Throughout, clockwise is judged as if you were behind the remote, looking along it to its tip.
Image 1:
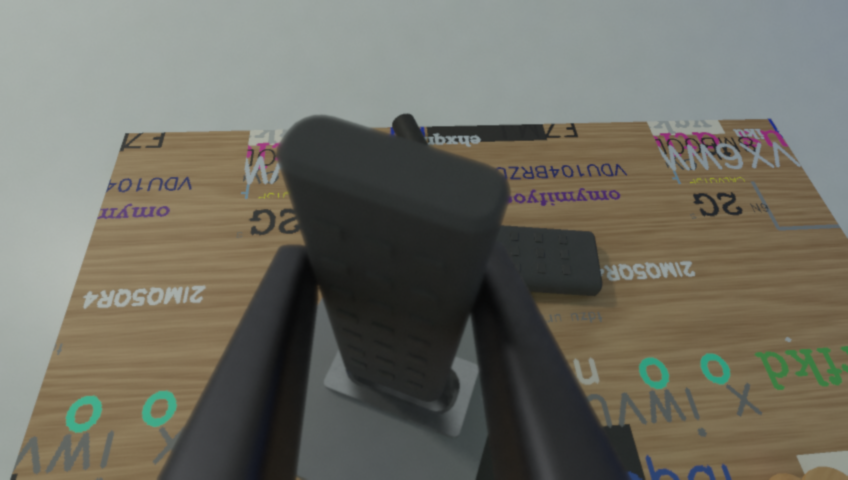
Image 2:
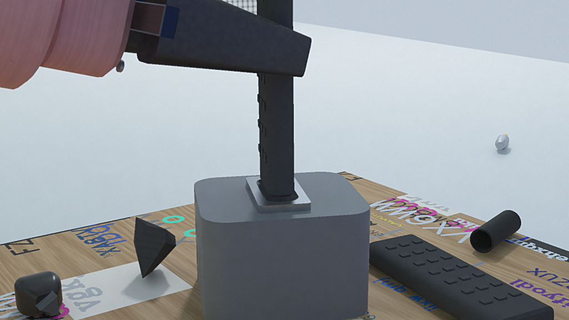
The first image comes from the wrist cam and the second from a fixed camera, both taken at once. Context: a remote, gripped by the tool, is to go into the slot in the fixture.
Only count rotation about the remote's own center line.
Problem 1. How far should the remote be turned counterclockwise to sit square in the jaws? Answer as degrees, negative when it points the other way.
23
